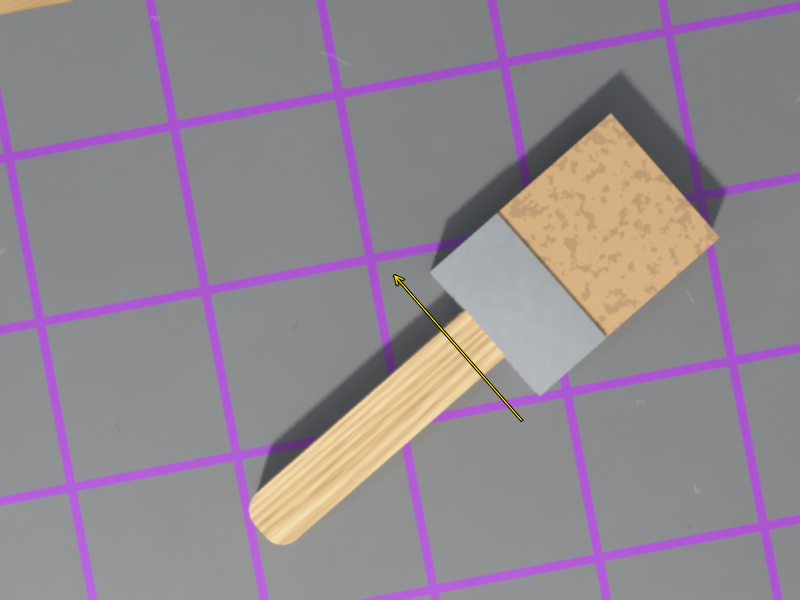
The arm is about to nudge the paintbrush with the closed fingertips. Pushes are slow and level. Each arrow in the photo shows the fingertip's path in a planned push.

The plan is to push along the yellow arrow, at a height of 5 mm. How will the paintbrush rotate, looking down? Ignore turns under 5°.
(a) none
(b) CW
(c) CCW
b
